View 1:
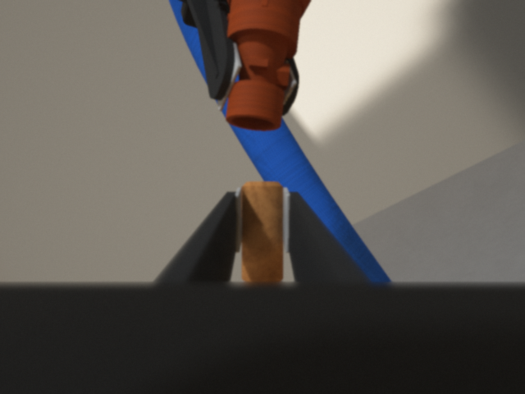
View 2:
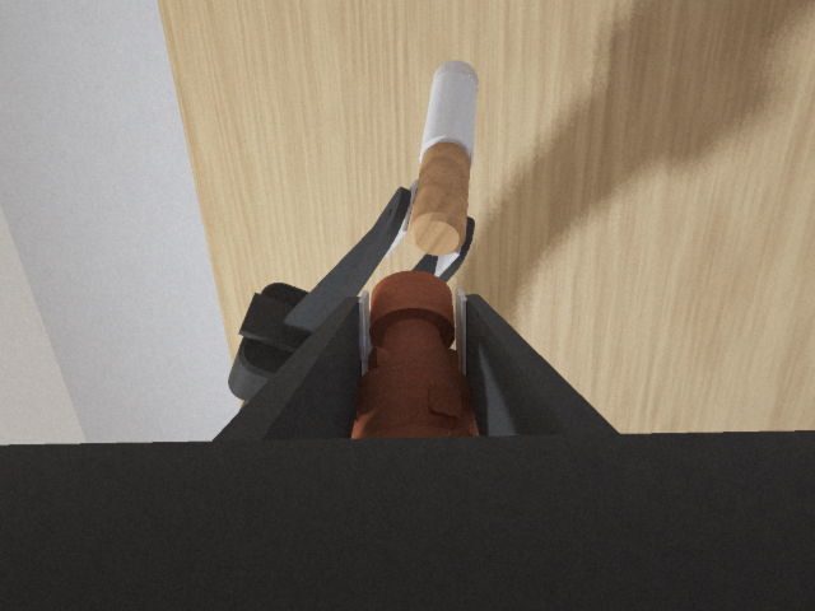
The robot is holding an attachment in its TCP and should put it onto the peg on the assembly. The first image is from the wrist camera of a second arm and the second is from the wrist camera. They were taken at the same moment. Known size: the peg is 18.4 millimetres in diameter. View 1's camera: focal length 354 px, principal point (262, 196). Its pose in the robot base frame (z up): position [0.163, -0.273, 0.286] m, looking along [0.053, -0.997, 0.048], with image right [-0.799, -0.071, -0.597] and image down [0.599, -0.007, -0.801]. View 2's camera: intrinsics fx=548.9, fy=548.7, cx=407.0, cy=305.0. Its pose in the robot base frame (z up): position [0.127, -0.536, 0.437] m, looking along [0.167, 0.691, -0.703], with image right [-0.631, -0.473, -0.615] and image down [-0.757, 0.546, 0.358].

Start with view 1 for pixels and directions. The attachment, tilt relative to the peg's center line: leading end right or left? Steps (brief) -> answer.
Leading end at (253, 123)
50 mm back along its center line: (265, 12)
If it were straight, that would be at (253, 8)
The difference has a component of 12.6 px right
At about 2.29 px/mm, that's 12.6 / 2.29 = 5.5 mm
Its tail end leans asin(5.5 / 50) = 6° that way, so its leading end points left
So: Left

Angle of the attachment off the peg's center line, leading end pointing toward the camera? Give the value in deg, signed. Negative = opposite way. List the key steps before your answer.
Leading end at (253, 123)
50 mm back along its center line: (265, 12)
If it were straight, that would be at (253, 8)
The difference has a component of 3.4 px away from the camera
At about 1.22 px/mm, that's 3.4 / 1.22 = 2.8 mm
Its tail end leans asin(2.8 / 50) = 3° that way, so its leading end points toward the camera
So: +3

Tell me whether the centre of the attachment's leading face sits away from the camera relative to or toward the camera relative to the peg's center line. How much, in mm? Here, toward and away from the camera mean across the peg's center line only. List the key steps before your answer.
View 1: leading end at (253, 123), peg at (262, 182)
View 2: leading end at (411, 298), peg at (436, 238)
Let g be the gap along the axis, d the offset away from view 1's camera, and s the offset to the right in view 1
s ≈ -4.1 mm
In view 1 it looks 25.2 mm out along the axis: 1.0 g - 0.05 d = 25.2
In view 2 it looks 18.3 mm out along the axis: 0.66 g - 0.7 d + 0.27 s = 18.3
Solving: g = 25.0 mm, d = -4.2 mm
So: Toward, 4.2 mm

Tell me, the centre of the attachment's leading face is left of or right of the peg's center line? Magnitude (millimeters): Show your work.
Leading end at (253, 123), peg at (262, 182)
Gap along the axis ≈ 25.0 mm
Pushed straight on, it lands at (253, 181)
Its miss has a component of 9.3 px left
Scale that way ≈ 2.29 px/mm
Offset = 9.3 / 2.29 = 4.1 mm
So: Left, 4.1 mm
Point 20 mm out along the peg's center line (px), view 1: (262, 137)
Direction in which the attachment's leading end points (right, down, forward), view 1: [-0.11, 0.99, -0.06]
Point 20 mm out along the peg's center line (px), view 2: (431, 283)
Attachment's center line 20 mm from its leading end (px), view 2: (412, 352)
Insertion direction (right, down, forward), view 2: [0.11, -0.74, 0.66]
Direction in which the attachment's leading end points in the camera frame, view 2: [-0.01, -0.74, 0.67]
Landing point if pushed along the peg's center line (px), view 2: (419, 242)

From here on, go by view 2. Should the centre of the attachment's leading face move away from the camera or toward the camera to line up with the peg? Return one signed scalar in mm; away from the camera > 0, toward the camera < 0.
-2.6

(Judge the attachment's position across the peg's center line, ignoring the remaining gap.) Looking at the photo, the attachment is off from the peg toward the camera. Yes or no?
No
